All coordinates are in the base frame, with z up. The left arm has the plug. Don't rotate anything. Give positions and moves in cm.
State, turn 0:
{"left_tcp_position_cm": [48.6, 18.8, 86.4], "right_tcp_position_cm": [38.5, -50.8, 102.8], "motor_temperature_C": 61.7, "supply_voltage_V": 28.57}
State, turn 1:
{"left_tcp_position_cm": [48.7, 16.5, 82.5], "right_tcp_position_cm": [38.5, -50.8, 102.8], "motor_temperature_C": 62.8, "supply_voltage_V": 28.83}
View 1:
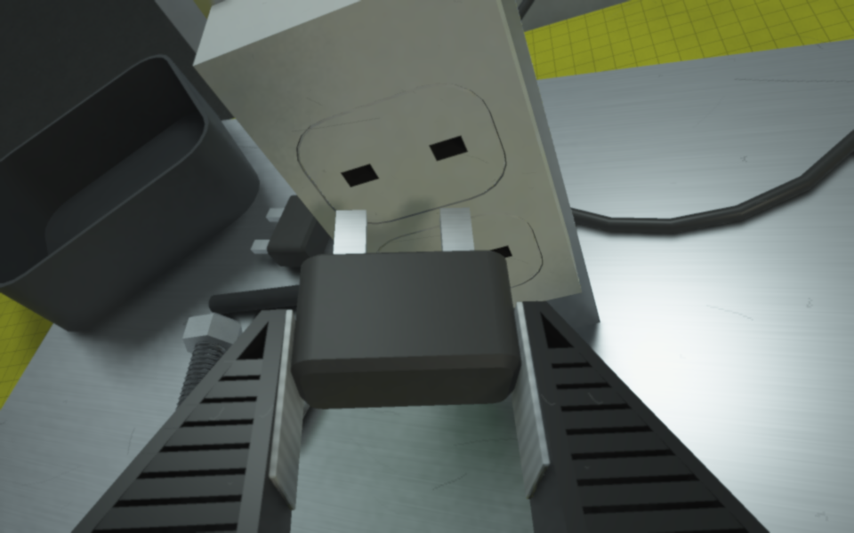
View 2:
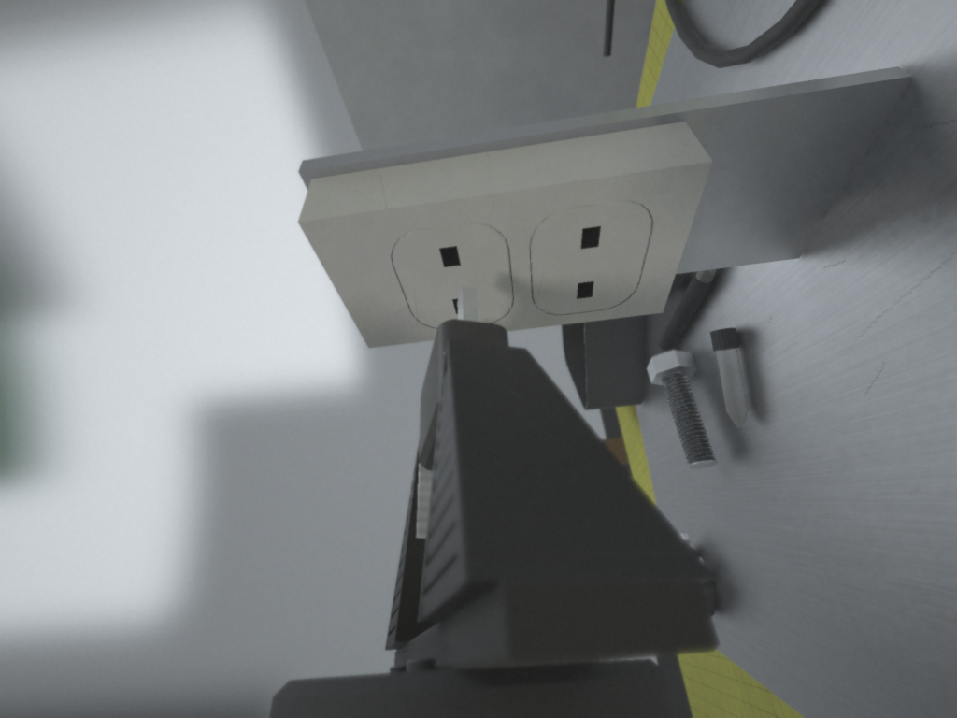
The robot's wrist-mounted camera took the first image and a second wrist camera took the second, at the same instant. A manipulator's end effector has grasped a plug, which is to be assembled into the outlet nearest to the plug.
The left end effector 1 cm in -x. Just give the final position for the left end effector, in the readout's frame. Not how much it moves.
[47.7, 16.5, 82.5]
